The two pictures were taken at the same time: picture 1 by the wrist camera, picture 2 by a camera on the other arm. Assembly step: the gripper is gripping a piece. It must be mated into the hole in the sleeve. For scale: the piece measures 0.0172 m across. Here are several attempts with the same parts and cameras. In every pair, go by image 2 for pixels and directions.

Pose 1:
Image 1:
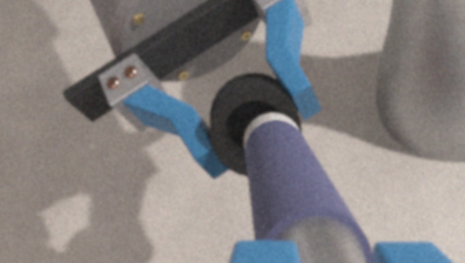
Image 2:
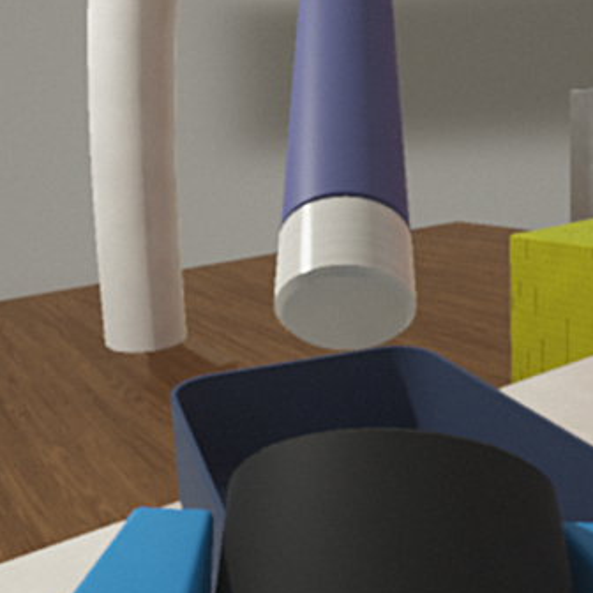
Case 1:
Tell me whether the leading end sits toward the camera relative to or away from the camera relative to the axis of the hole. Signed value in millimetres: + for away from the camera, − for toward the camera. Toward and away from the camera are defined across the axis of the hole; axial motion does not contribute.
+0.5

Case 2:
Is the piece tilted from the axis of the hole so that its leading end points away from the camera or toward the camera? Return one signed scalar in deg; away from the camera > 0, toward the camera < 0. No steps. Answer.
0

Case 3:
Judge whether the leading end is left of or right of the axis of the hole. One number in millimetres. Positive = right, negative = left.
-4.8

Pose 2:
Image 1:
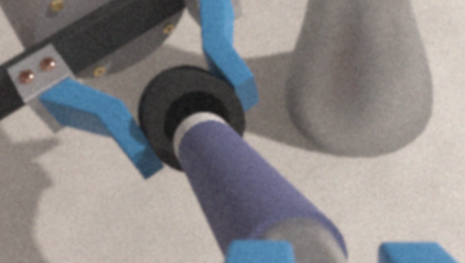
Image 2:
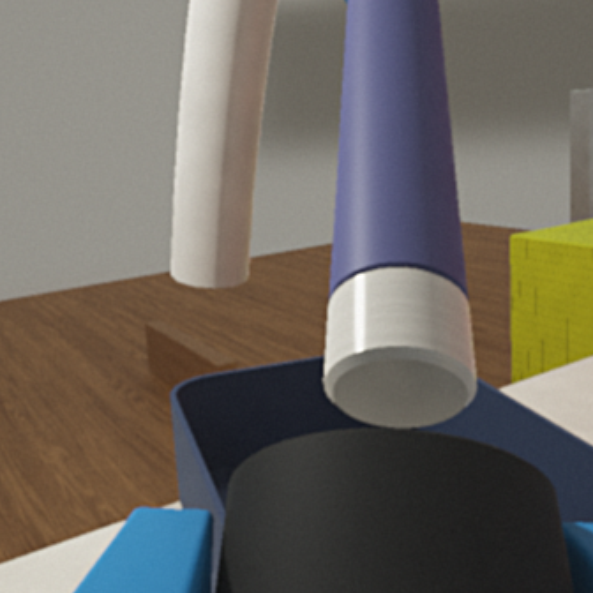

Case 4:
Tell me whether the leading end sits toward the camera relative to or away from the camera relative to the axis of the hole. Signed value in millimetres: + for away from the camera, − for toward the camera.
+2.6

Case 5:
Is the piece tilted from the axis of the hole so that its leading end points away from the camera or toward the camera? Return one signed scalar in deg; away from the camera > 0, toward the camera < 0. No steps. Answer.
-1

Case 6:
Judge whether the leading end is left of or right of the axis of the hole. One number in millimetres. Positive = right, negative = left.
+1.4

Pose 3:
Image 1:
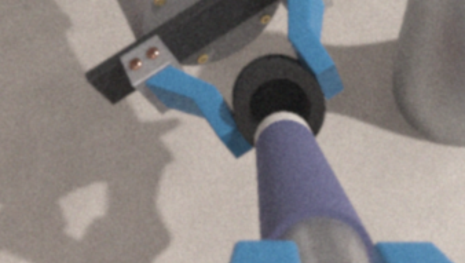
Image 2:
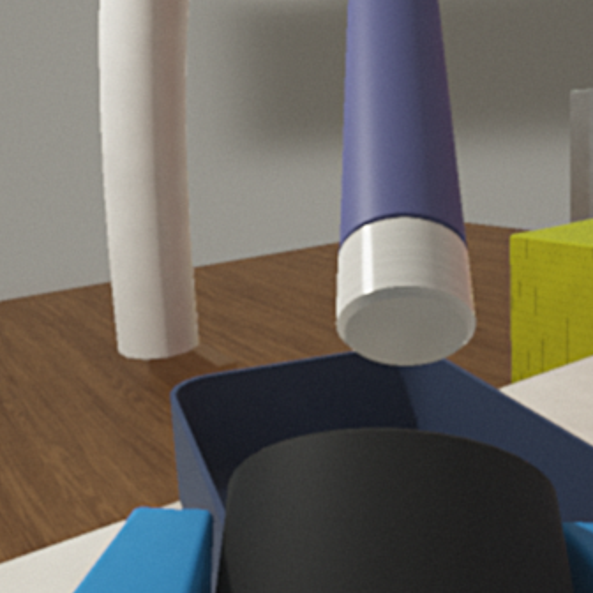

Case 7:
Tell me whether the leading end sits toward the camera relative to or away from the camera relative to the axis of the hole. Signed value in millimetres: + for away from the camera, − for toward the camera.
+5.1

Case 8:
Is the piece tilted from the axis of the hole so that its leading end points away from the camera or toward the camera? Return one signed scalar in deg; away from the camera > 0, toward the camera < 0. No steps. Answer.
0

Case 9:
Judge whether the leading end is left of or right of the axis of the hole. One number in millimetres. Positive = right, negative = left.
+2.4

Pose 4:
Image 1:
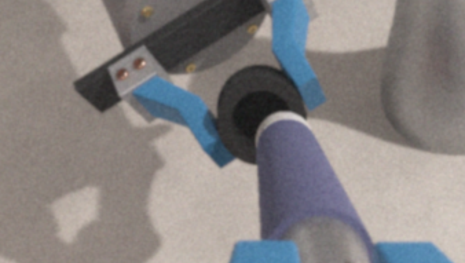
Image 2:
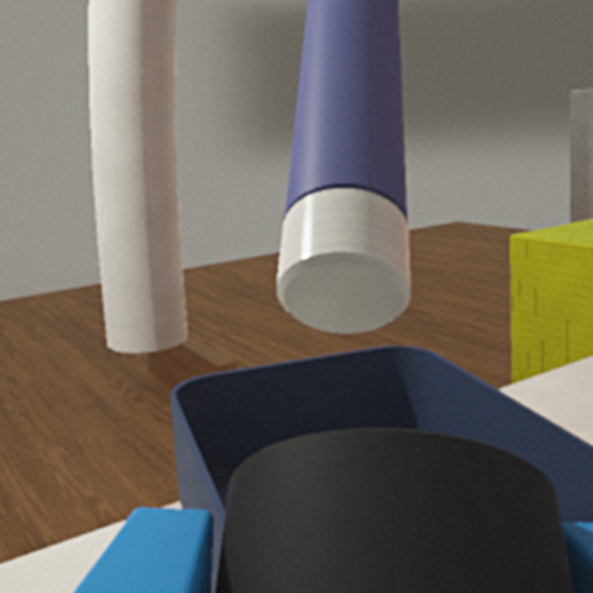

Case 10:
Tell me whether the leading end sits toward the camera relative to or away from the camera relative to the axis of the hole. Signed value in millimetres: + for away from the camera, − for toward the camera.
+3.5

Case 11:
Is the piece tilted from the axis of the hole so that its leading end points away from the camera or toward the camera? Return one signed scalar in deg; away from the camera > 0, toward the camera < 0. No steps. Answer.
0

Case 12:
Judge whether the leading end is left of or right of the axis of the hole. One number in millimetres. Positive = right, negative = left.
-5.2
